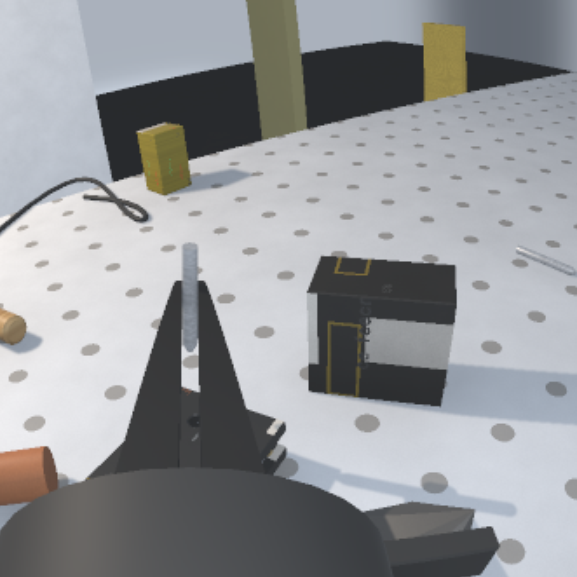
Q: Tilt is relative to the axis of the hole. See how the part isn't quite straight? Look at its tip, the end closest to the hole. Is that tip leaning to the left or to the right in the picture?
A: Left

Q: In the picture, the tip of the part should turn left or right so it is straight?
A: right

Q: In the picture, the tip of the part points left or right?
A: left

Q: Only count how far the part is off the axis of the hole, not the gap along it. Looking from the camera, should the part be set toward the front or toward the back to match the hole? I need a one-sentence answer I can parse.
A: It should be set toward the front.

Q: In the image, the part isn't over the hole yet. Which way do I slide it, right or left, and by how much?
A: Left, 2 mm
